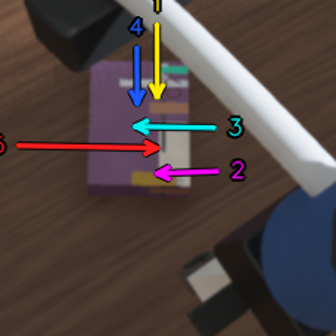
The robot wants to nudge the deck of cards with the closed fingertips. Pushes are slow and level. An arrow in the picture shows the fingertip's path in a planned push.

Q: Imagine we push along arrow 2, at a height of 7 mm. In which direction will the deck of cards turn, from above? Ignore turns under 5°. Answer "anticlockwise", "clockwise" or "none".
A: clockwise
